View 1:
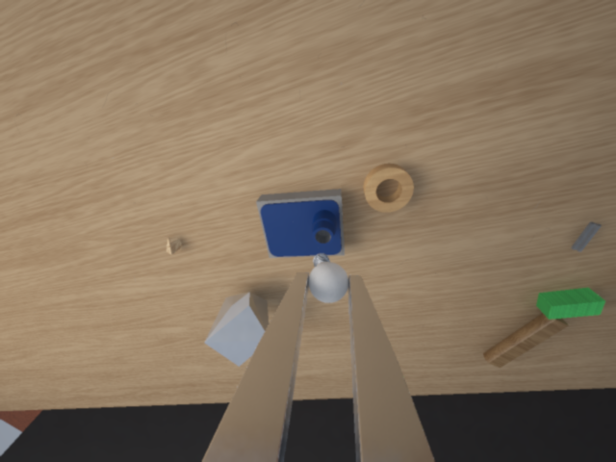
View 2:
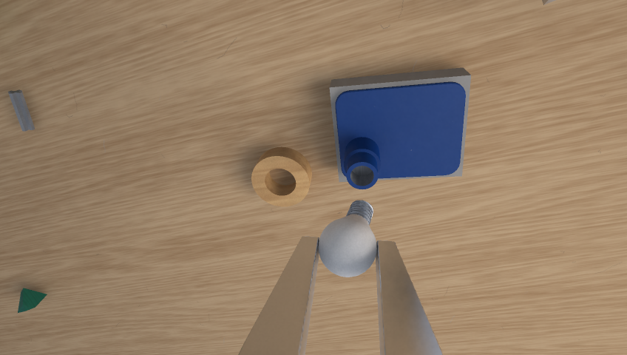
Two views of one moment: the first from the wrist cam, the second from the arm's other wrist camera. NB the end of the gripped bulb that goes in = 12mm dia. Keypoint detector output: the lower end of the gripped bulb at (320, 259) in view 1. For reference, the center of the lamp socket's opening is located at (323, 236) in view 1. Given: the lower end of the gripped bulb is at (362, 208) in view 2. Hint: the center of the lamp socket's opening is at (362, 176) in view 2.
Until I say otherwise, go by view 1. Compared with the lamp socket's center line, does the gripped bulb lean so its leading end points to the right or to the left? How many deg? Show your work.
Leading end at (320, 259)
30 mm back along its center line: (329, 284)
If it were straight, that would be at (318, 288)
The difference has a component of 10.9 px to the right
At about 1.59 px/mm, that's 10.9 / 1.59 = 6.9 mm
Its back end leans asin(6.9 / 30) = 13° that way, so its leading end points to the left
Answer: 13° left

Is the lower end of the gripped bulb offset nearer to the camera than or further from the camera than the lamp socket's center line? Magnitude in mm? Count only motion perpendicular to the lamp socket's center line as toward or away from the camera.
0.0 mm
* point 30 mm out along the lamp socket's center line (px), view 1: (320, 257)
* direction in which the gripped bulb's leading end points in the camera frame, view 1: [-0.13, -0.42, 0.90]
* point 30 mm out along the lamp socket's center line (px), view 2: (362, 205)
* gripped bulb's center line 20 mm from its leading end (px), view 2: (351, 236)
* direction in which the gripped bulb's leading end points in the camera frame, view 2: [0.33, -0.55, 0.77]
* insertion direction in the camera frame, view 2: [0.10, -0.50, 0.86]
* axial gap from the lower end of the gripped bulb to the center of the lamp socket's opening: 32.7 mm
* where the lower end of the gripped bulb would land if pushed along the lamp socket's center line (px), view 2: (361, 176)
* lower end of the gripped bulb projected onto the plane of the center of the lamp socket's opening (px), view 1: (323, 236)

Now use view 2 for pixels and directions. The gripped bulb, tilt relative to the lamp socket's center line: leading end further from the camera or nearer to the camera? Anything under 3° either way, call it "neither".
nearer

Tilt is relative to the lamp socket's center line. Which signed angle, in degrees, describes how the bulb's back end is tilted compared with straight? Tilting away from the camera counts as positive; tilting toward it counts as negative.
+4°
